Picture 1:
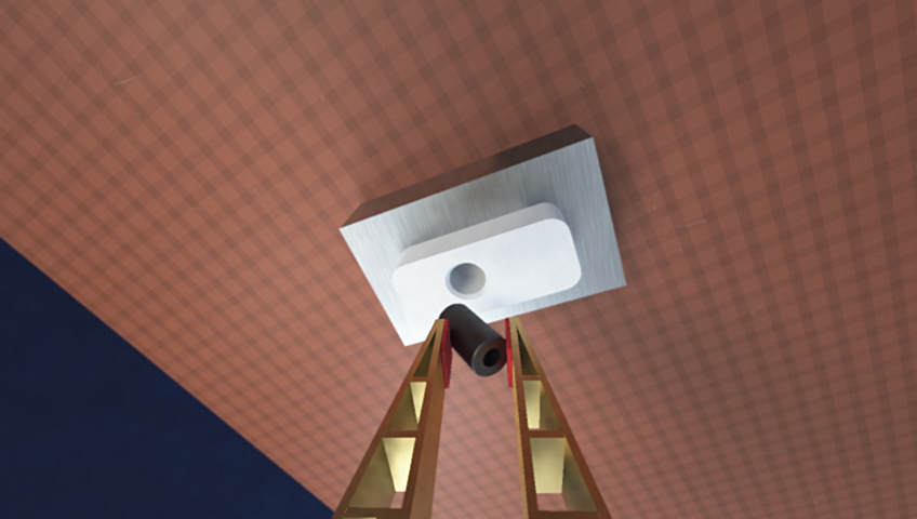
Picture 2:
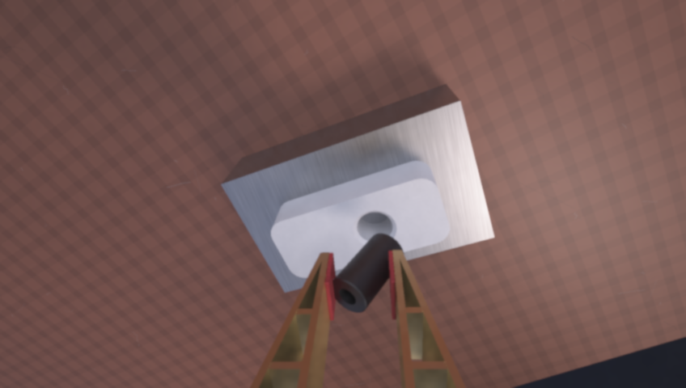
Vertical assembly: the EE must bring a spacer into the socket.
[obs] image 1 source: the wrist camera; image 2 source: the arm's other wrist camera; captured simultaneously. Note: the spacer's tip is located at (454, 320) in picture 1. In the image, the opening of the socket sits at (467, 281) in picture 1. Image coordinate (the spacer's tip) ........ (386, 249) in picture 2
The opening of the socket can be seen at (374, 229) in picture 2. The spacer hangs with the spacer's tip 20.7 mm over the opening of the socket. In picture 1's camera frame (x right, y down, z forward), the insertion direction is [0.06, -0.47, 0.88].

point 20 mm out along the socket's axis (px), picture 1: (465, 308)
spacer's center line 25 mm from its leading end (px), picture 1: (489, 354)
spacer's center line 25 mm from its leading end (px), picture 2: (350, 293)
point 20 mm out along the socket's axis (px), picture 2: (375, 258)
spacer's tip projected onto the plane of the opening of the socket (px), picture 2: (384, 219)
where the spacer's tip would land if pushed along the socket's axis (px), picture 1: (457, 290)
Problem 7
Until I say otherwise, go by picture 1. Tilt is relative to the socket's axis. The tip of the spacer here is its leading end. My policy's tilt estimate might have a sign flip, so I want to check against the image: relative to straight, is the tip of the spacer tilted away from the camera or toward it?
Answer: The tip is tilted away from the camera.
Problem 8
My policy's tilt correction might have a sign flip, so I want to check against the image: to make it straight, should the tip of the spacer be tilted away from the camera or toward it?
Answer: The tip should be tilted toward the camera.
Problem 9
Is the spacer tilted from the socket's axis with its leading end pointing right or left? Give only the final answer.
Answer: left
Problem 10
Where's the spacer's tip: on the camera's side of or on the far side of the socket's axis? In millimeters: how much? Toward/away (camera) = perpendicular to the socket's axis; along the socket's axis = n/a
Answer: far side, 5 mm
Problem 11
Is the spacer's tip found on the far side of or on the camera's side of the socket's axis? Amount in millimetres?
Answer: far side, 5 mm
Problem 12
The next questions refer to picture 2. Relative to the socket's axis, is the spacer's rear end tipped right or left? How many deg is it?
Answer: left, 31°
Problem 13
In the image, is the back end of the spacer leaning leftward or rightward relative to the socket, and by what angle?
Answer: Leftward, 31°
